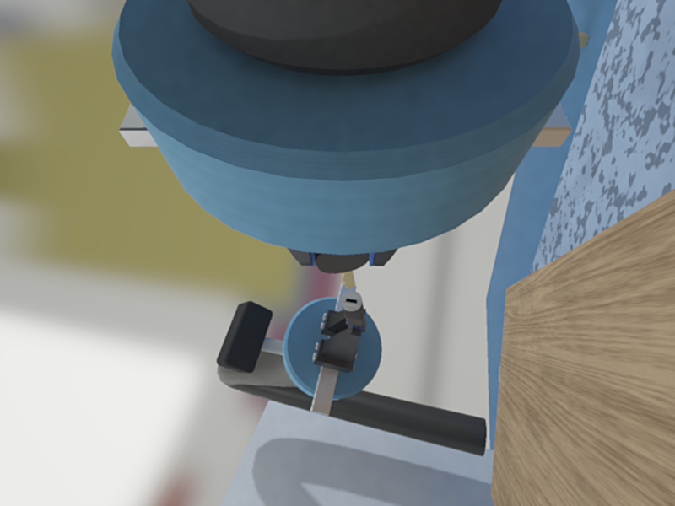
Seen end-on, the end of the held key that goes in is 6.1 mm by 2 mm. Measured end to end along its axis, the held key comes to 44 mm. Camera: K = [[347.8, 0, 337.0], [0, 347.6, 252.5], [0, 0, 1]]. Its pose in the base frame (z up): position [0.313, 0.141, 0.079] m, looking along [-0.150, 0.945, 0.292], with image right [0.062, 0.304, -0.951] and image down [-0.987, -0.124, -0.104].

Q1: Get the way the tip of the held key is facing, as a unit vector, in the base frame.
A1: [-0.61, 0.79, 0.07]
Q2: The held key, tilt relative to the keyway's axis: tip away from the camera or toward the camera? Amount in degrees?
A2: 0°
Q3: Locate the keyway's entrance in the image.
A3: (351, 300)
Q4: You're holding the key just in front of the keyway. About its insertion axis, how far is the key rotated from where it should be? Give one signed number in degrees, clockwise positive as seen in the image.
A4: -23°
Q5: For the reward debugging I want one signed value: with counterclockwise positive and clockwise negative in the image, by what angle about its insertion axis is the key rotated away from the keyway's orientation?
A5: 23°
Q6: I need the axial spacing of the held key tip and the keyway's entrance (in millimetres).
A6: 12.9 mm
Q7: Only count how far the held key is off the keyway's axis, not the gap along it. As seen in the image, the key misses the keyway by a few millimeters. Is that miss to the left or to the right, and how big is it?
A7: To the right, 1.1 mm
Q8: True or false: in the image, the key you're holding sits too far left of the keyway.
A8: False
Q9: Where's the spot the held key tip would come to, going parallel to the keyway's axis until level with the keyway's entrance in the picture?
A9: (352, 296)
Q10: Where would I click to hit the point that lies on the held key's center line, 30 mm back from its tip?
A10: (343, 259)
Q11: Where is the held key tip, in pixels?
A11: (350, 287)
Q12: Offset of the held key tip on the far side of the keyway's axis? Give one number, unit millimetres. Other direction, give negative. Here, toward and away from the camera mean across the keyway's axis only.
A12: 2.2
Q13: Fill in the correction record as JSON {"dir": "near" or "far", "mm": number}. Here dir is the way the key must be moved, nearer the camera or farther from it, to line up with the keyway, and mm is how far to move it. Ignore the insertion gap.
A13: {"dir": "near", "mm": 2.2}
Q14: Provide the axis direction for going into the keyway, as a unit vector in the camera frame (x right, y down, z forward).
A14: [0.13, 0.49, 0.86]
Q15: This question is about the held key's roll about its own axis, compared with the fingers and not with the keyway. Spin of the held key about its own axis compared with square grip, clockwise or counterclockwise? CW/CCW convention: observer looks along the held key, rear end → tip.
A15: Counterclockwise
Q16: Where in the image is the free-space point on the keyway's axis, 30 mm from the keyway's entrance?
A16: (345, 277)
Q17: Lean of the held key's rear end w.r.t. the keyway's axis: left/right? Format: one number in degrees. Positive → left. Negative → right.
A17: 0
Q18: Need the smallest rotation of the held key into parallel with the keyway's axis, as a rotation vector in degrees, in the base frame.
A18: [0, 0, 0]
